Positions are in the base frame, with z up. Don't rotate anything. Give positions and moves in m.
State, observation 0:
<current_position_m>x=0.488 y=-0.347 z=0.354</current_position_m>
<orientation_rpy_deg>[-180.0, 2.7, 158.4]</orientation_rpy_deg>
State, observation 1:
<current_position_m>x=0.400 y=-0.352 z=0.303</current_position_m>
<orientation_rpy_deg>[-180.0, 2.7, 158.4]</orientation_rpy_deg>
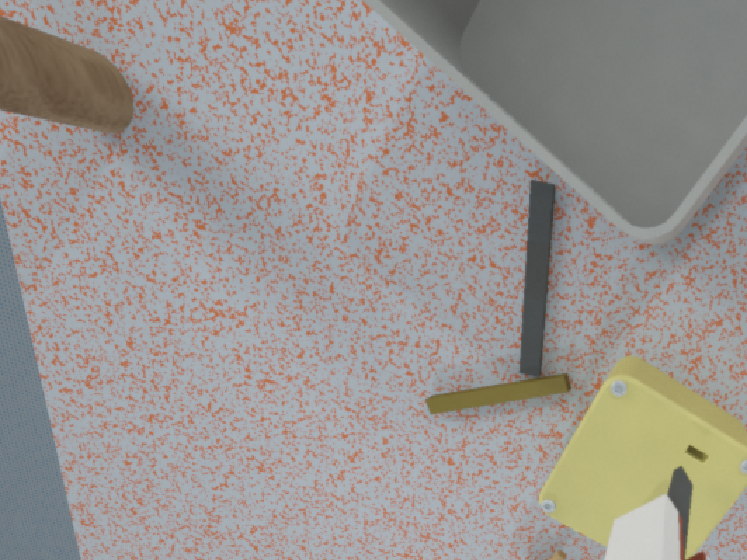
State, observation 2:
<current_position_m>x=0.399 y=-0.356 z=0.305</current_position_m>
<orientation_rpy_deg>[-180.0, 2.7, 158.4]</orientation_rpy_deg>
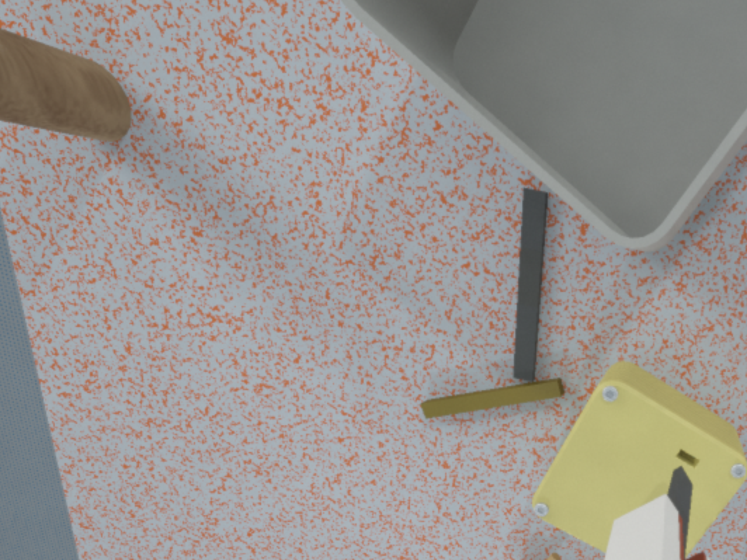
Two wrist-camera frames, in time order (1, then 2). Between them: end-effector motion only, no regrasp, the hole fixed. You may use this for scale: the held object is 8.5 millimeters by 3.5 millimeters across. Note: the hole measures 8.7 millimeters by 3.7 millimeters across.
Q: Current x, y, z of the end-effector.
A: x=0.399 y=-0.356 z=0.305

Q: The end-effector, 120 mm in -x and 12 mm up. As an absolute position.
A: x=0.279 y=-0.356 z=0.317

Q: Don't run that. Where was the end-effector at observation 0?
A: x=0.488 y=-0.347 z=0.354
